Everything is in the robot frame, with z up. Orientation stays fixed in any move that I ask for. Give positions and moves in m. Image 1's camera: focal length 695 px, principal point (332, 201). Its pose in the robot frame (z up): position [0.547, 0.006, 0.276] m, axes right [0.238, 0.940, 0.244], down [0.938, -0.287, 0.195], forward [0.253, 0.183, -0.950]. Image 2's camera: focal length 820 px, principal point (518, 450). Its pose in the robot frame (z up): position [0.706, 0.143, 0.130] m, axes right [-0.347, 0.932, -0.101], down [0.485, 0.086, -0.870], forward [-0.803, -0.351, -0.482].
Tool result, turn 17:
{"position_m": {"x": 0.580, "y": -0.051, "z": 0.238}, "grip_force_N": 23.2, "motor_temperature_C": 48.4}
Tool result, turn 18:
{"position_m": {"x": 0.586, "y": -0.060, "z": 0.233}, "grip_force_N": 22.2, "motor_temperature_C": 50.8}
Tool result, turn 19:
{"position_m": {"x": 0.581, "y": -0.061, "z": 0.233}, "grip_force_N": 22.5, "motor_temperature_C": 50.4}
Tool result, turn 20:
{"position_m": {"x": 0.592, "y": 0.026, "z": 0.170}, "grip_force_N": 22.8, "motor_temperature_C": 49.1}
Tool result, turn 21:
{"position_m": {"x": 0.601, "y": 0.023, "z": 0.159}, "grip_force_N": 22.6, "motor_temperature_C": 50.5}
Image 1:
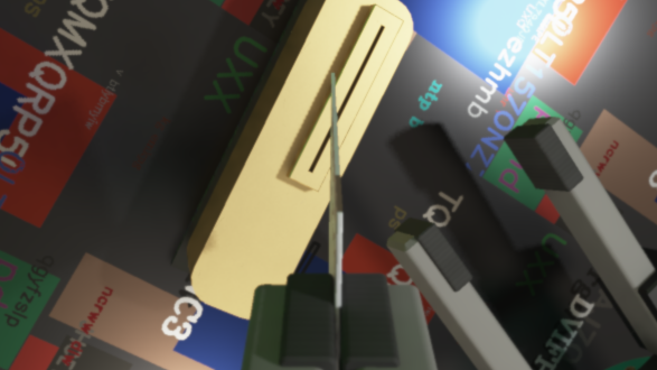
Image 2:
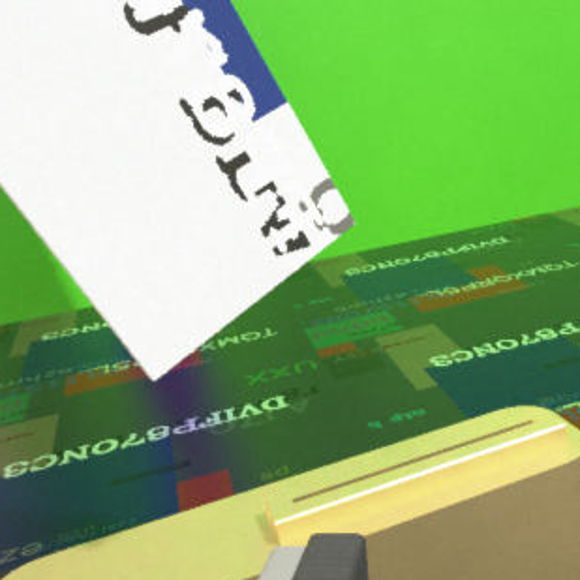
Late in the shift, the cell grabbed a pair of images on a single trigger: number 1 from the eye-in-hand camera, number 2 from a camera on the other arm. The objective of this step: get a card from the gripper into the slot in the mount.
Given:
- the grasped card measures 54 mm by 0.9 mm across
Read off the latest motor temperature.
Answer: 50.5 C
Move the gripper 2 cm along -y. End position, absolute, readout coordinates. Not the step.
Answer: {"x": 0.601, "y": 0.003, "z": 0.159}
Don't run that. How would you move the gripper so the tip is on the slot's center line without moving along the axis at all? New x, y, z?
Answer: {"x": 0.589, "y": 0.042, "z": 0.159}
